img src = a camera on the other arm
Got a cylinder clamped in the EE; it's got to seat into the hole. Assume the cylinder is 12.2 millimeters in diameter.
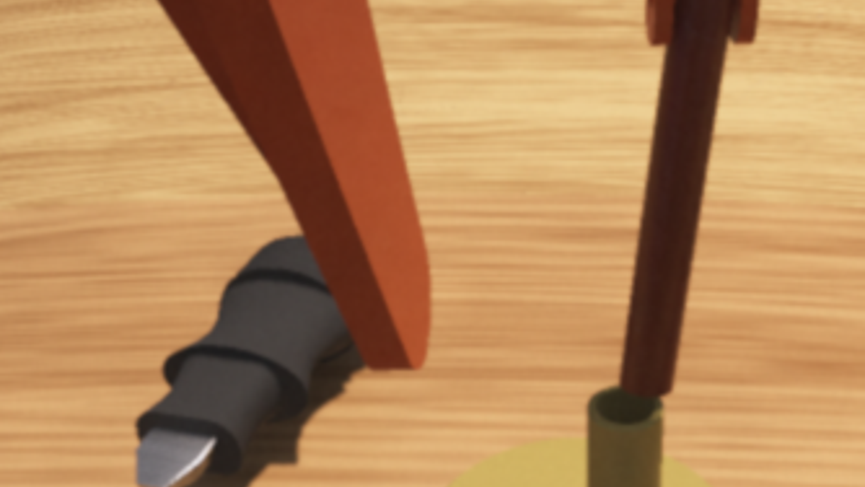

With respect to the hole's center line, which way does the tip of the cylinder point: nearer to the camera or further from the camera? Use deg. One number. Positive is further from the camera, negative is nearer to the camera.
-9
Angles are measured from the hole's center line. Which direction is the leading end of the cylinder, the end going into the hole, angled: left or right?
left
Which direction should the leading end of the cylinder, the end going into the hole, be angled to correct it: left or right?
right
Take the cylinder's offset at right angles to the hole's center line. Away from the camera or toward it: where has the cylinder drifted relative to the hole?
Away from it
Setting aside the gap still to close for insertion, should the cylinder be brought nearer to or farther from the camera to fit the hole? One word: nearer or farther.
nearer
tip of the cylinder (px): (646, 384)
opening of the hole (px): (625, 406)
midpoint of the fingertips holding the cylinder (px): (699, 42)
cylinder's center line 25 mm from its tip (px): (661, 280)
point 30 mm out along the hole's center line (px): (628, 290)
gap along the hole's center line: 3.1 mm
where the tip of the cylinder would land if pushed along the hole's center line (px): (645, 395)
